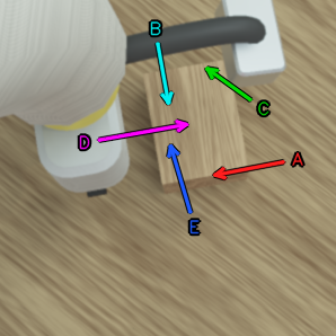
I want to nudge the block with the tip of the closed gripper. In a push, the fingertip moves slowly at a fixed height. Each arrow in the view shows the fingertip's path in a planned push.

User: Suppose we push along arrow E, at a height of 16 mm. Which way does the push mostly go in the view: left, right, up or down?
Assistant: up

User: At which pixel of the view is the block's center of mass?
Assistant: (195, 127)

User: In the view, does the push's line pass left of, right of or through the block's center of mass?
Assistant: Left of it

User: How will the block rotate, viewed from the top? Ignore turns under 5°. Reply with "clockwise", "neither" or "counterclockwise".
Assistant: clockwise
